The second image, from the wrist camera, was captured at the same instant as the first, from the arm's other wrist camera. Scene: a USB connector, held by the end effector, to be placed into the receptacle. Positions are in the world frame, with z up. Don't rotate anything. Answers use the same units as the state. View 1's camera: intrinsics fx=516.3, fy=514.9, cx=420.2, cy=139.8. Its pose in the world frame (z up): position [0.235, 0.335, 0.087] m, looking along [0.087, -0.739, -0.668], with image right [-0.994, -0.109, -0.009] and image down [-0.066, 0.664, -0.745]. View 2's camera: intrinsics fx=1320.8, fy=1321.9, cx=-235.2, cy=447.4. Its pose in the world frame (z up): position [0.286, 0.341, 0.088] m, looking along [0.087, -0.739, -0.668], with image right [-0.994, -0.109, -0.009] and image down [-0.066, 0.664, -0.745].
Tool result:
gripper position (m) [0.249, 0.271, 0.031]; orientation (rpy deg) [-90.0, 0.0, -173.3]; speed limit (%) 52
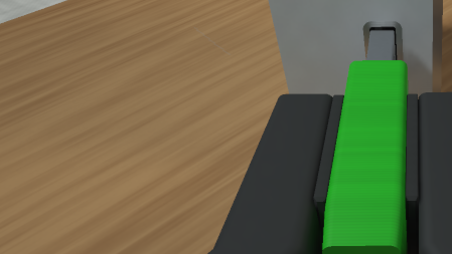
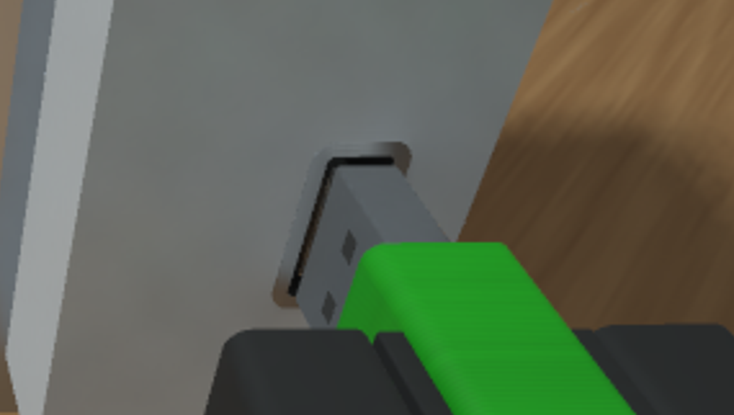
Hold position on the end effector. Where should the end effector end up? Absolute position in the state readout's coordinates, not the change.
[0.249, 0.271, 0.031]

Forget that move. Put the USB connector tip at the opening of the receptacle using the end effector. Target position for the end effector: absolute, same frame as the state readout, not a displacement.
[0.249, 0.270, 0.031]
